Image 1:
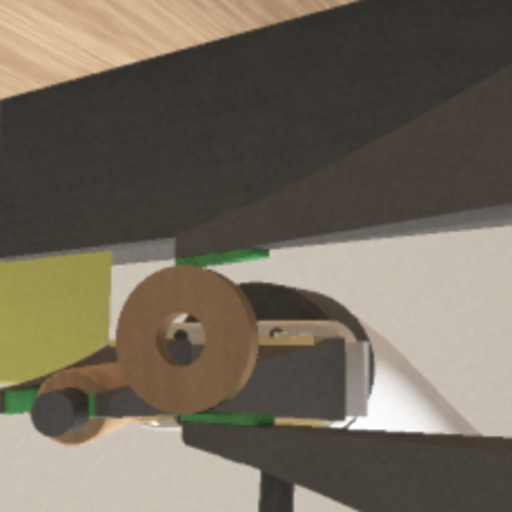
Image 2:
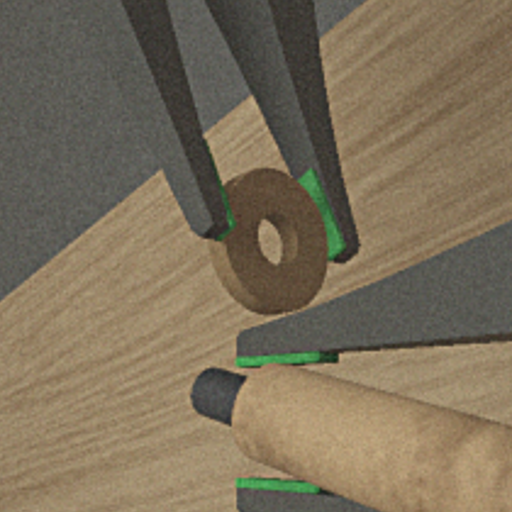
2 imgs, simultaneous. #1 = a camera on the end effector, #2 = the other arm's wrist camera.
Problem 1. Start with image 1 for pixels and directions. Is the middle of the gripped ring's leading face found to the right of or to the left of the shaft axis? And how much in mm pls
28.7 mm right

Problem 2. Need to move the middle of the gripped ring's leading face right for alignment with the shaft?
no

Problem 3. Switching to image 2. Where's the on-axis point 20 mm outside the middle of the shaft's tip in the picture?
(147, 370)

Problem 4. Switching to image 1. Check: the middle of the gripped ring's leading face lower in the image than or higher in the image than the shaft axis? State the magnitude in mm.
15.2 mm higher

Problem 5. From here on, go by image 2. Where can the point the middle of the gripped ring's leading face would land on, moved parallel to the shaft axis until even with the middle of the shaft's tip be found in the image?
(295, 241)

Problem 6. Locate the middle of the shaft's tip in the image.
(210, 392)

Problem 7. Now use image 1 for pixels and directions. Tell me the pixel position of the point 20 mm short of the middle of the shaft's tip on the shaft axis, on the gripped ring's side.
(21, 424)

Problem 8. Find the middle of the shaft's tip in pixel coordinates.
(52, 414)

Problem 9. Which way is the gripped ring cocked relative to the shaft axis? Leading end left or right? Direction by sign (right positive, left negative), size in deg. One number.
18

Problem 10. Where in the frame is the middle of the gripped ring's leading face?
(190, 339)

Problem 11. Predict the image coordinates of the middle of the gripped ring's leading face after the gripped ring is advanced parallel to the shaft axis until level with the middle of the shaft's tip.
(193, 339)

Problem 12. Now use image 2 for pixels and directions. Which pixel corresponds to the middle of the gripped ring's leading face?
(278, 239)

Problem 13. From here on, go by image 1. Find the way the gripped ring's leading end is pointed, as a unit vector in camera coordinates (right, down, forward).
[0.51, 0.01, 0.86]
